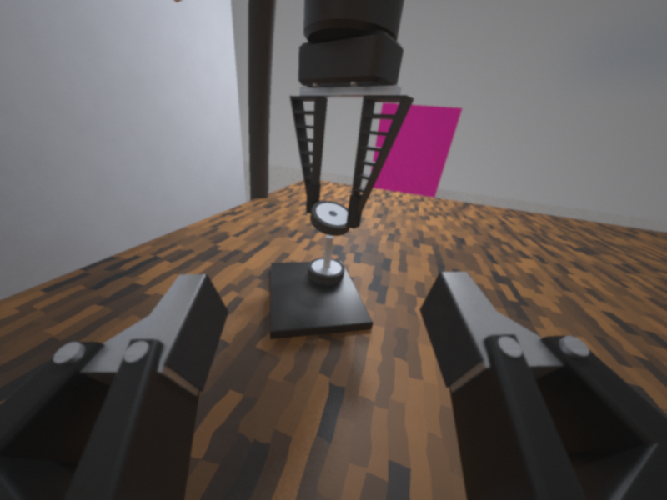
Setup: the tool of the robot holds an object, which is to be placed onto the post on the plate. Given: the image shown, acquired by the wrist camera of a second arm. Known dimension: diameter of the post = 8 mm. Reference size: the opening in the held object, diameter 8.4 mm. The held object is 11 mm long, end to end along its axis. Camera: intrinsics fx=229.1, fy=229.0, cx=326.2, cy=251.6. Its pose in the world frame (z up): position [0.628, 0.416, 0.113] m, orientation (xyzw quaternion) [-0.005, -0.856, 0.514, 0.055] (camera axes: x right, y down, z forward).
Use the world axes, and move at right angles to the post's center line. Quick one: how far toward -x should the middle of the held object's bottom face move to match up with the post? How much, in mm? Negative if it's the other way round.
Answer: 1.5

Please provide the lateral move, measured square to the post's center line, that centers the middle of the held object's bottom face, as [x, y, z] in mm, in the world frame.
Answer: [-1.5, -3.7, 0.0]

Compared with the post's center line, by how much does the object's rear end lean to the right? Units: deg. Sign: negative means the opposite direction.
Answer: 10

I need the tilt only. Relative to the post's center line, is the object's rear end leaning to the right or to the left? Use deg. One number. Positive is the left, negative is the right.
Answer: -10

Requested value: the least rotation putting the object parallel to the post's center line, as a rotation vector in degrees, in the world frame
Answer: [19, 8, 0]

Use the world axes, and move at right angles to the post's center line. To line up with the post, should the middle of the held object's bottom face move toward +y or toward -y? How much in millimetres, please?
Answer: Hard to tell from this view: somewhere between 8.0 mm -y and 3.0 mm +y. A closer look or another angle would help.

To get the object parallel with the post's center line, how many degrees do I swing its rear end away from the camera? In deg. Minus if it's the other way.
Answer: 18

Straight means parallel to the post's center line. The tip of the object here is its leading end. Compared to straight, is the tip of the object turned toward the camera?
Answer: No

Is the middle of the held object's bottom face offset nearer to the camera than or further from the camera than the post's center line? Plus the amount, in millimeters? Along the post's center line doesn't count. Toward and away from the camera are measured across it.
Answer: Hard to tell from this view: somewhere between 8.0 mm nearer and 3.0 mm further. I'd look again from closer, or from another side.

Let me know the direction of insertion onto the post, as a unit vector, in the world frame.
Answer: [0.00, 0.00, -1.00]
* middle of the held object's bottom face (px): (330, 222)
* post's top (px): (329, 236)
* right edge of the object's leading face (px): (349, 227)
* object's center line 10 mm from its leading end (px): (332, 214)
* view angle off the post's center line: 66 deg
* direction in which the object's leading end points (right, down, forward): [-0.24, 0.67, 0.70]
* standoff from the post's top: 17.0 mm
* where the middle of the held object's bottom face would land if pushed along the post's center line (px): (328, 238)
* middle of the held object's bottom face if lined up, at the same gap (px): (331, 220)
